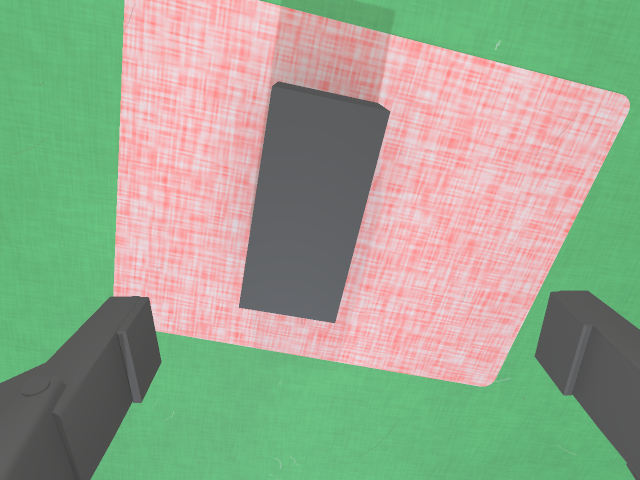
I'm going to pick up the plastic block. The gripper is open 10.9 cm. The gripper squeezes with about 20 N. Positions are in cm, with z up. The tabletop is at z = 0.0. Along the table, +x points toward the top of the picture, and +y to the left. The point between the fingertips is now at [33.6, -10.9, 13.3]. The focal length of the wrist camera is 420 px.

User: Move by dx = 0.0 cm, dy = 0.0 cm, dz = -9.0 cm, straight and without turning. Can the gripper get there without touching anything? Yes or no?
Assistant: Yes
